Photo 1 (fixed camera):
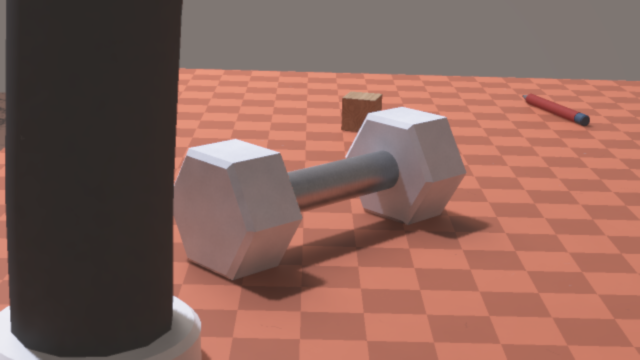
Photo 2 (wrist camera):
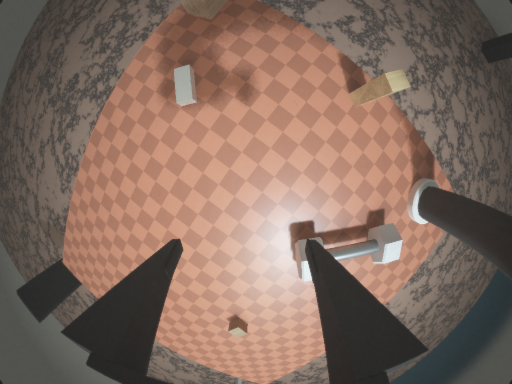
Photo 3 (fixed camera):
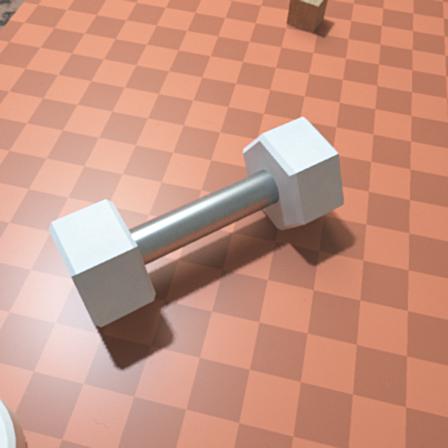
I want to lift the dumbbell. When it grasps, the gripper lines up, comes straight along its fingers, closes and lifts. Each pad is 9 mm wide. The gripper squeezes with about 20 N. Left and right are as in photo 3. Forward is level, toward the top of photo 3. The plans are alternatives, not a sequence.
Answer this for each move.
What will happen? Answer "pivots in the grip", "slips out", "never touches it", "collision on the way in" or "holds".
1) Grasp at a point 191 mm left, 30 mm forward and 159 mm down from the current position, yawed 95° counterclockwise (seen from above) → slips out
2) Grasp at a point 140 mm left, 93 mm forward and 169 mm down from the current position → slips out
